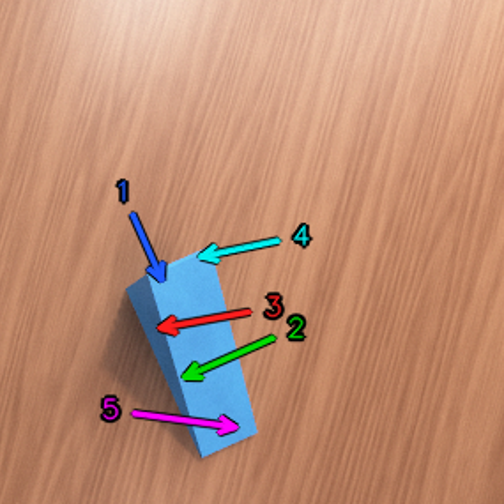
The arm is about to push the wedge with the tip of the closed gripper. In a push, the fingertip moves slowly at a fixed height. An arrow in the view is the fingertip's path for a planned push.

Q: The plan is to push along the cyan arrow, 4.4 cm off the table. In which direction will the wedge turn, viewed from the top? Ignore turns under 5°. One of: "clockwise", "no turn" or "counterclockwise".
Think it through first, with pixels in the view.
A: The push goes from (277, 240) to (201, 256).
In the view, it goes mostly left.
The center of mass is at (188, 333). Projected to the push's height, it's at (205, 328).
The push's line passes above the center of mass.
Pushing left, above the center of mass, turns it counterclockwise.
Answer: counterclockwise
